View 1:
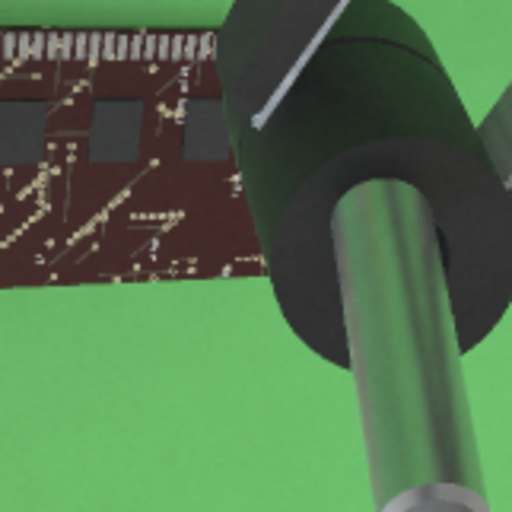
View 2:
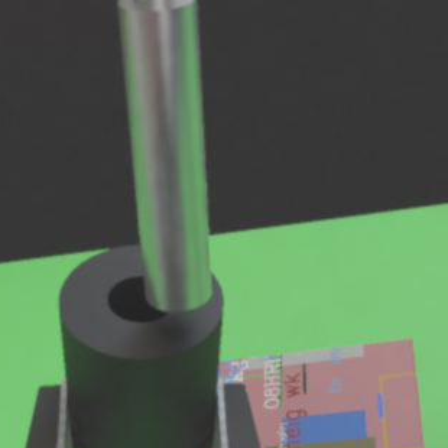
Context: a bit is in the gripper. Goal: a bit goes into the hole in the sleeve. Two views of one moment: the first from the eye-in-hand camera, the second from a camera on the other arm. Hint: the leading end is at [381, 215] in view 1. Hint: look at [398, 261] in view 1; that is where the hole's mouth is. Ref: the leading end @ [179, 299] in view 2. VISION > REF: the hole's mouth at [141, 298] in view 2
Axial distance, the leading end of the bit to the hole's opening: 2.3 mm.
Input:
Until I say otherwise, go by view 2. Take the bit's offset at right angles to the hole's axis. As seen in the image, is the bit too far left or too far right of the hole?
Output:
Too far right

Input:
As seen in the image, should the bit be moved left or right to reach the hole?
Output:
Left

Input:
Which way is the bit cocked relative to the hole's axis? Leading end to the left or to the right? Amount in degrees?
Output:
5° right

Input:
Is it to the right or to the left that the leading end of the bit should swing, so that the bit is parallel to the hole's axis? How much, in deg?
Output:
5° left

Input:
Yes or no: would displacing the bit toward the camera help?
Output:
No

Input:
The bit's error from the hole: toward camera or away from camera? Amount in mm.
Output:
Toward camera, 2.5 mm.

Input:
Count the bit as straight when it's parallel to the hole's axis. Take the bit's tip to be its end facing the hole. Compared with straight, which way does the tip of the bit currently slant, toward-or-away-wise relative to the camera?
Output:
Toward the camera

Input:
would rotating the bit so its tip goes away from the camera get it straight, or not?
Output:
yes
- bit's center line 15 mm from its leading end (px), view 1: [406, 362]
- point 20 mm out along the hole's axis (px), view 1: [454, 401]
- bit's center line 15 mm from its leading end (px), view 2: [169, 161]
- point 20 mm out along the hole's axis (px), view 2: [139, 136]
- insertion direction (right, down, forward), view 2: [0.00, 0.64, 0.77]
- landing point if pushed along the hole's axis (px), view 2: [178, 315]
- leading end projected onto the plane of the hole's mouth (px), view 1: [375, 201]
